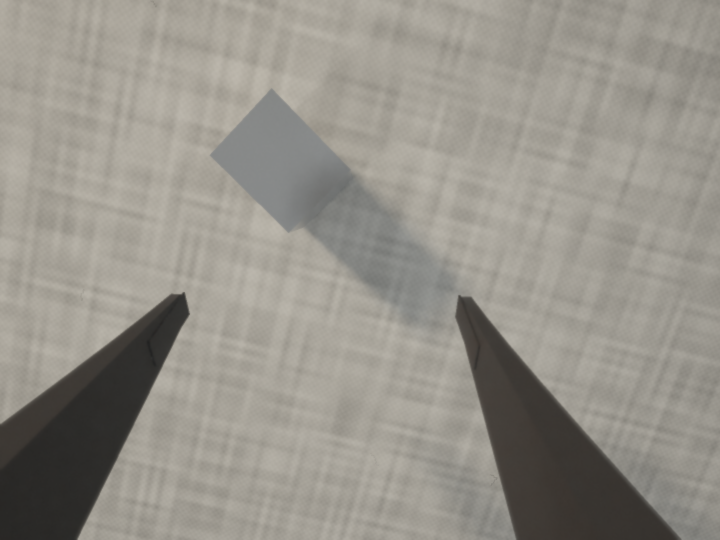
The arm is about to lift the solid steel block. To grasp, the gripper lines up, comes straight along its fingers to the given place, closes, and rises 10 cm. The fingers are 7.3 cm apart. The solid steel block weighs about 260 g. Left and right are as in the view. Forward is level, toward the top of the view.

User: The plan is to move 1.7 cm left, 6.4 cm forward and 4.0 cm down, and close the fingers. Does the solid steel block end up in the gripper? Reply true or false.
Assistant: false

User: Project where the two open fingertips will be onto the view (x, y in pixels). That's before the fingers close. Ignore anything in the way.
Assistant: (174, 95) and (386, 97)

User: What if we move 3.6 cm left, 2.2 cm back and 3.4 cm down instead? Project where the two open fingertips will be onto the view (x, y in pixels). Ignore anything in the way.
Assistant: (131, 340) and (334, 342)

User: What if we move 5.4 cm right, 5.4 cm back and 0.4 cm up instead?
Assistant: (384, 494) and (643, 497)
